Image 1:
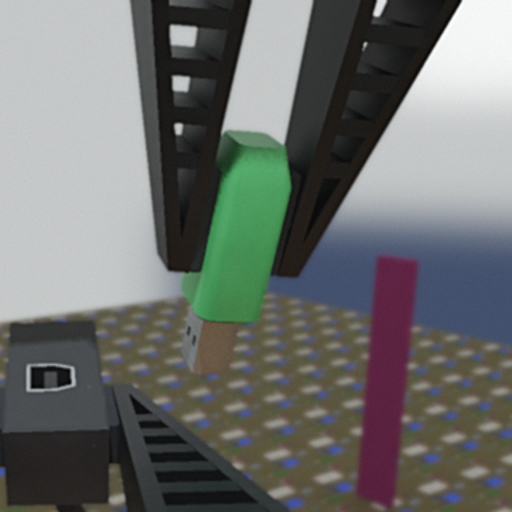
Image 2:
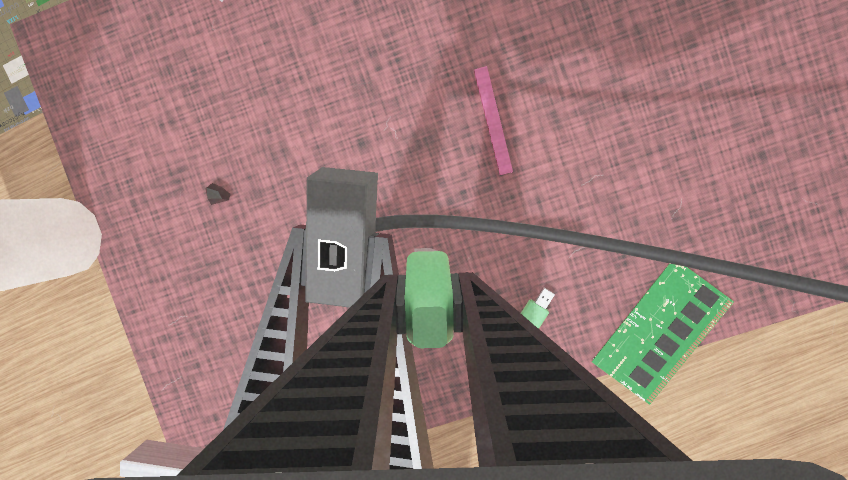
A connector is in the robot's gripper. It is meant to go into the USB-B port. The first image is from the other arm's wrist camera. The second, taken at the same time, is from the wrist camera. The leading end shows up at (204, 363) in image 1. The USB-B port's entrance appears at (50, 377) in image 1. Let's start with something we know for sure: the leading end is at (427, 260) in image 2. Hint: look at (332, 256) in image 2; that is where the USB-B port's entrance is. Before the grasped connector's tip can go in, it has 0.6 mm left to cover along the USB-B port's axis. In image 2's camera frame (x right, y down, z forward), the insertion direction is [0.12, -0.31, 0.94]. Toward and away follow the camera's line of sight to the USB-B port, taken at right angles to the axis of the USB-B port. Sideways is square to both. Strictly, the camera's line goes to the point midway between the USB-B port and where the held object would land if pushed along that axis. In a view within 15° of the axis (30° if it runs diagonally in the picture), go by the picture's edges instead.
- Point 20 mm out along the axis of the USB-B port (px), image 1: (47, 276)
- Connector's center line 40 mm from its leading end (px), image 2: (429, 324)
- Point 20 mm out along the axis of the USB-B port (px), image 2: (312, 281)
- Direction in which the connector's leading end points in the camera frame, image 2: [-0.01, -0.32, 0.95]
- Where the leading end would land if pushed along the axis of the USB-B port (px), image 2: (428, 260)
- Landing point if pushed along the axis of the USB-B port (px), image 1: (204, 366)
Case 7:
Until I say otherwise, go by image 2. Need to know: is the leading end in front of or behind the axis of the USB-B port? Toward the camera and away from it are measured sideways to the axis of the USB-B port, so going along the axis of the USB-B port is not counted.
In front
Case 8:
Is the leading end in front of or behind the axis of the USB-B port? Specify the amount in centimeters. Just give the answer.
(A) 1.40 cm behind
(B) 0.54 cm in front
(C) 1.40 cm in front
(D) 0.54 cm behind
C
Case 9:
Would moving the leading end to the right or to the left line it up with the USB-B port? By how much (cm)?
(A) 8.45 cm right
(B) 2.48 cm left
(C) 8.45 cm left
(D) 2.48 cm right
B
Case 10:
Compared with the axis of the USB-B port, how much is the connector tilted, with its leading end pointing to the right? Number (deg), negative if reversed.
-7
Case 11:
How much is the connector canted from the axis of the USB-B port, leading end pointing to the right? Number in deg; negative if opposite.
-7
